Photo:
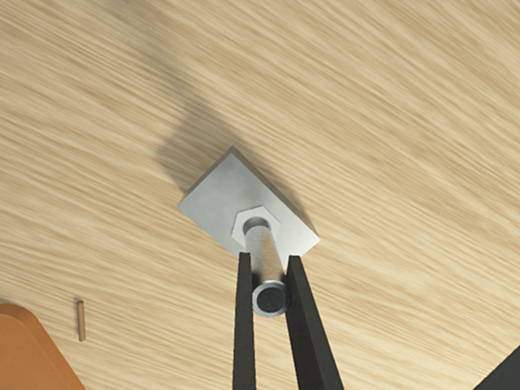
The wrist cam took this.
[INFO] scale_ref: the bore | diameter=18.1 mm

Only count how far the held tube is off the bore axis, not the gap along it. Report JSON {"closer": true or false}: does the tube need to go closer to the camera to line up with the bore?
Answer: {"closer": false}

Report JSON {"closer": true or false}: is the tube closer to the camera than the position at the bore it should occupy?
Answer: {"closer": true}

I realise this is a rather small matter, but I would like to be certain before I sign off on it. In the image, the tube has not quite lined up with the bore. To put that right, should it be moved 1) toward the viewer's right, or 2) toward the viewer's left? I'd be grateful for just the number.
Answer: 2

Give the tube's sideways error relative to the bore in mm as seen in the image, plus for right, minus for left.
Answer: +1.3 mm

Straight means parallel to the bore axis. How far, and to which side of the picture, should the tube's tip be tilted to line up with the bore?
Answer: 2° to the right

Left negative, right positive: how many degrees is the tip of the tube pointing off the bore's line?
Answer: -2°

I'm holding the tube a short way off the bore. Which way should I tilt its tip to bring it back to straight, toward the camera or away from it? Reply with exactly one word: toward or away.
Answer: toward
